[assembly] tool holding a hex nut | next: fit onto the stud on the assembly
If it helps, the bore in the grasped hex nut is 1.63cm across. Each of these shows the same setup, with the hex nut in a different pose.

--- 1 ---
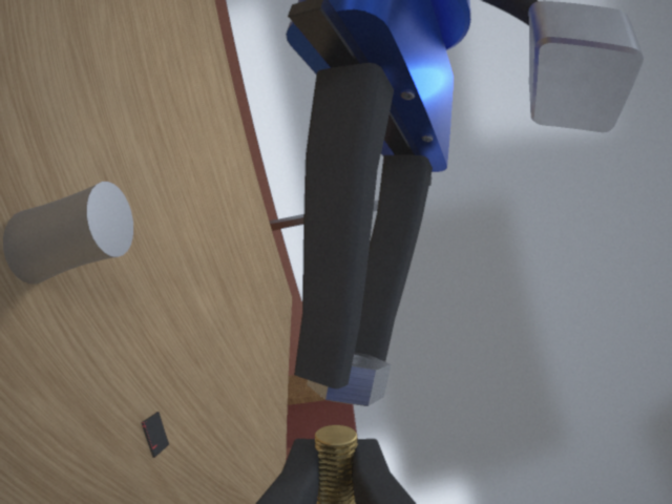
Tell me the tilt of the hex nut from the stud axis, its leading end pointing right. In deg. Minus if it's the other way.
-10
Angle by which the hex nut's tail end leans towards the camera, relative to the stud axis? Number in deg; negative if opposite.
-4

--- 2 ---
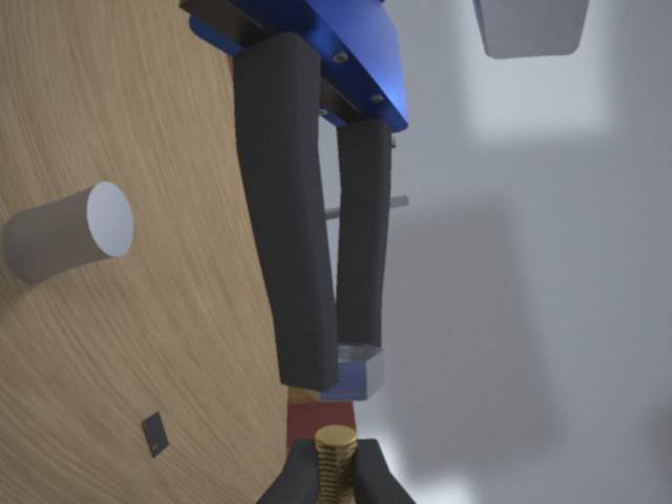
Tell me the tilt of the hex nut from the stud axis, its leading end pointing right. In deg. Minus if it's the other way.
2
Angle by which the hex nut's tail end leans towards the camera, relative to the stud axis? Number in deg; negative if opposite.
0

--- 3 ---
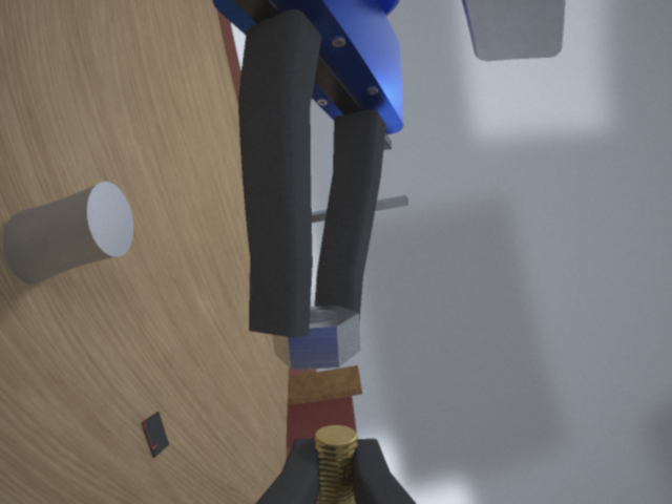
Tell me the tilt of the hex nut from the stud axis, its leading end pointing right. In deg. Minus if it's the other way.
4
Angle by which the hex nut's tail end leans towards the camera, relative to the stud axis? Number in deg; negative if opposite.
7

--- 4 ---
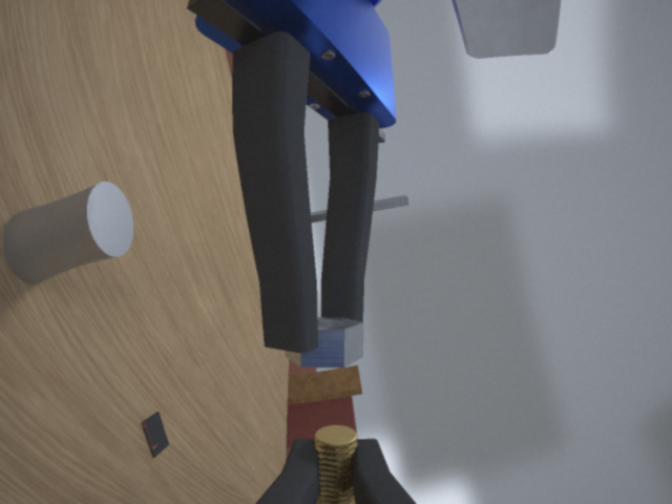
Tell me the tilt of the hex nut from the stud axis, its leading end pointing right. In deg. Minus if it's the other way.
0
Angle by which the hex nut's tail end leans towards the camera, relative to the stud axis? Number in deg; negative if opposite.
0
